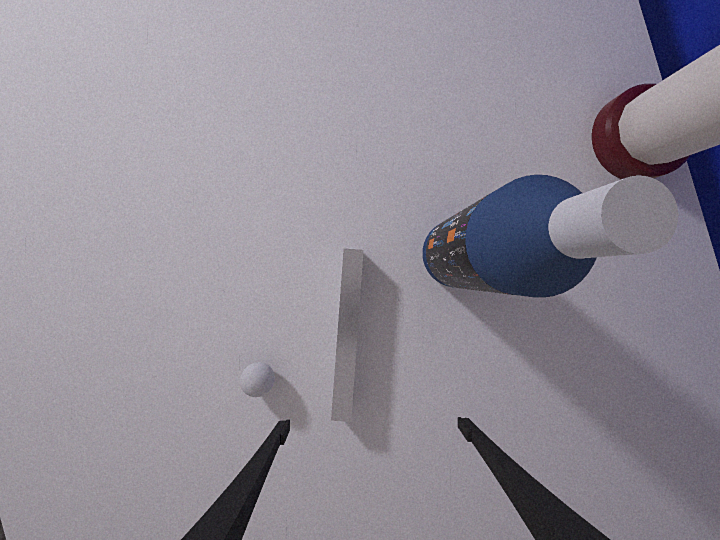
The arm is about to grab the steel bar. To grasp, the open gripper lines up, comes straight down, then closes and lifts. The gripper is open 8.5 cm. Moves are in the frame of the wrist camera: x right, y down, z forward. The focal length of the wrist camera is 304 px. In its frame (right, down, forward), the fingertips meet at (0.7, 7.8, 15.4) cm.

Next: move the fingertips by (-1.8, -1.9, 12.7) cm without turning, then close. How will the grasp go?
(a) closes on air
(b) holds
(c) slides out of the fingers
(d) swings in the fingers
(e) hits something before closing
b

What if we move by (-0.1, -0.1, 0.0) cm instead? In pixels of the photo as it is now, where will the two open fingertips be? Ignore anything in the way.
(288, 422) and (455, 420)

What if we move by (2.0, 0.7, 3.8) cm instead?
(336, 404) and (470, 402)
